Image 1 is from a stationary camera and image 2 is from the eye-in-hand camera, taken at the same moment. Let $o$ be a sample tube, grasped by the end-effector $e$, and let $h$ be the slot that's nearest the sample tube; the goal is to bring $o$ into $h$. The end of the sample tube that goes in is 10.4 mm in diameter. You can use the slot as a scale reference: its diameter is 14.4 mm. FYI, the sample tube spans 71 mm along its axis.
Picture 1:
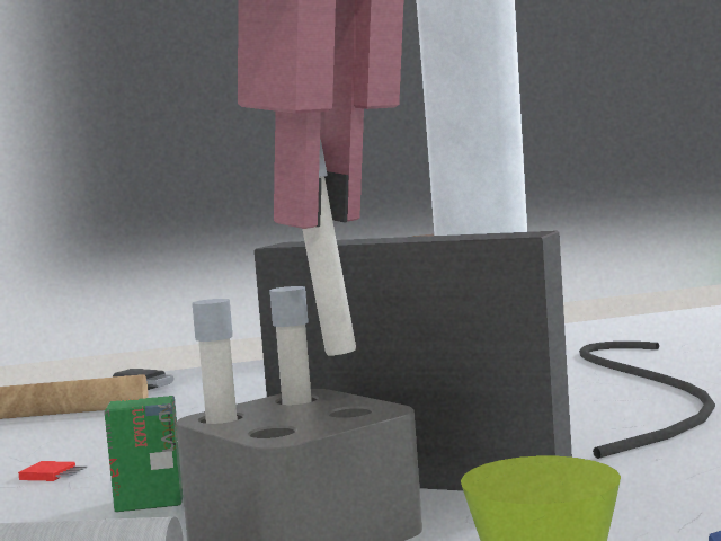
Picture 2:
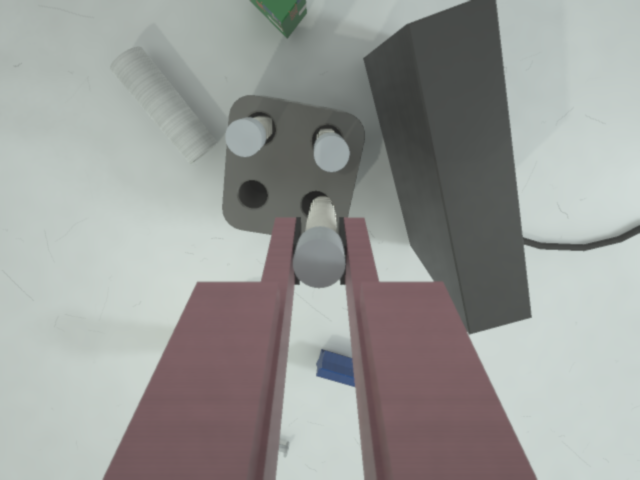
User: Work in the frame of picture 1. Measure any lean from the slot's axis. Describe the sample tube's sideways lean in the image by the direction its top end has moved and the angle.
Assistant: Left, 6°

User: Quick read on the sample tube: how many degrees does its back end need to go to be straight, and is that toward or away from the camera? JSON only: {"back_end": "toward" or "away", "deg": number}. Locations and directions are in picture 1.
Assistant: {"back_end": "toward", "deg": 3}

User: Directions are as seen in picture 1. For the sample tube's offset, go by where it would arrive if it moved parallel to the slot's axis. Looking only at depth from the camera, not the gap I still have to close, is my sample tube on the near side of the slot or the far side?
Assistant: It's on the far side.

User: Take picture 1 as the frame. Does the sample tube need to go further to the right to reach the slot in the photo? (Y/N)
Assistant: Y

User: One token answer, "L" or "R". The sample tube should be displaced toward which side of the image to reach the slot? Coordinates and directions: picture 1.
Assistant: R
